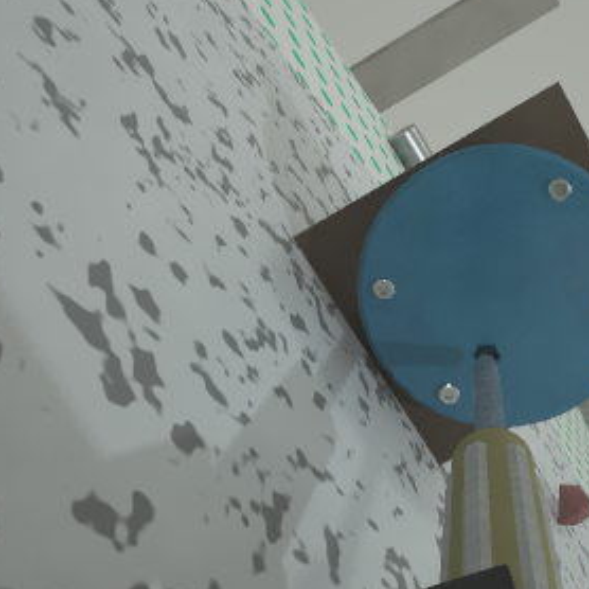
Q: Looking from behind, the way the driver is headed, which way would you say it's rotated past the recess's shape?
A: Clockwise.
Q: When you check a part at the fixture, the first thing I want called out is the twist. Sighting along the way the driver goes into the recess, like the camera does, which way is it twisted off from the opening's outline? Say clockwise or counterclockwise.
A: clockwise
